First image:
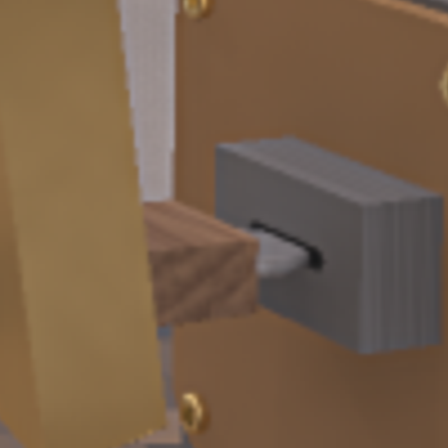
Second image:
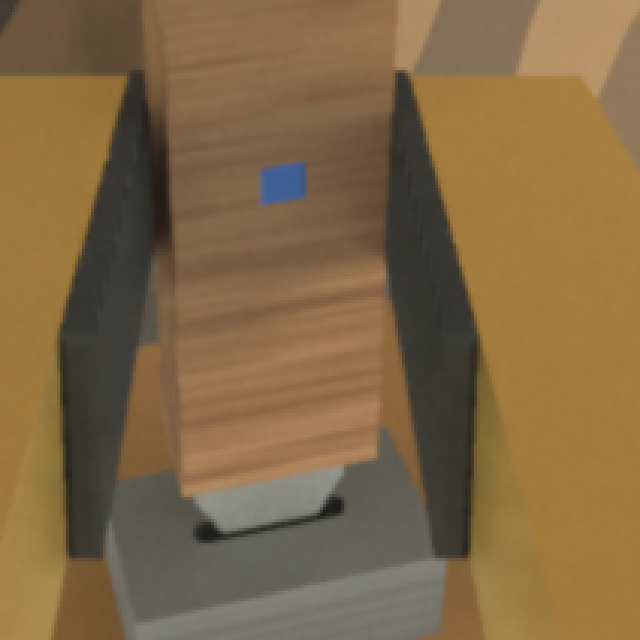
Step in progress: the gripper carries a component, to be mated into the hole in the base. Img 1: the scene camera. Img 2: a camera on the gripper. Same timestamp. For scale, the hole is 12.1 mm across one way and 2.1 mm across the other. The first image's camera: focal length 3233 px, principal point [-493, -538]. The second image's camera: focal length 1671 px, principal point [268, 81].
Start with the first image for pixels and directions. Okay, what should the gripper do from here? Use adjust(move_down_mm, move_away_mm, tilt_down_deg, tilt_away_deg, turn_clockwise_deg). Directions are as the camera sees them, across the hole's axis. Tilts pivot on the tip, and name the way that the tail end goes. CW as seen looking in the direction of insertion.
adjust(-0.1, 0.0, 0, 0, 0)
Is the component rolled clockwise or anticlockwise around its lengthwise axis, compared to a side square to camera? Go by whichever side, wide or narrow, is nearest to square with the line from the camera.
Clockwise
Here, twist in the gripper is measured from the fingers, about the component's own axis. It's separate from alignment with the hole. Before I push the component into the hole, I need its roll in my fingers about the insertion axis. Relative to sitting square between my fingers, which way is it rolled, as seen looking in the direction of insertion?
Counterclockwise
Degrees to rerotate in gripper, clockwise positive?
+15°
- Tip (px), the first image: [284, 246]
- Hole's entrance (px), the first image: [285, 245]
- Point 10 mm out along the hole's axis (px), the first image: [195, 256]
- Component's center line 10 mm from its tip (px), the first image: [193, 257]
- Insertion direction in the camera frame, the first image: [0.93, -0.01, 0.36]
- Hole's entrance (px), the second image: [269, 519]
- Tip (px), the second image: [269, 517]
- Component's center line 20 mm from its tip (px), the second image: [268, 318]
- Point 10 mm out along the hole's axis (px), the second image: [269, 425]
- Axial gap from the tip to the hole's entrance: 0 mm
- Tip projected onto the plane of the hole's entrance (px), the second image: [269, 518]
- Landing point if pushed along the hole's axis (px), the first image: [285, 246]
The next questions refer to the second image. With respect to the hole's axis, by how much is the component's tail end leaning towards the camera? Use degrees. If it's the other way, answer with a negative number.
0
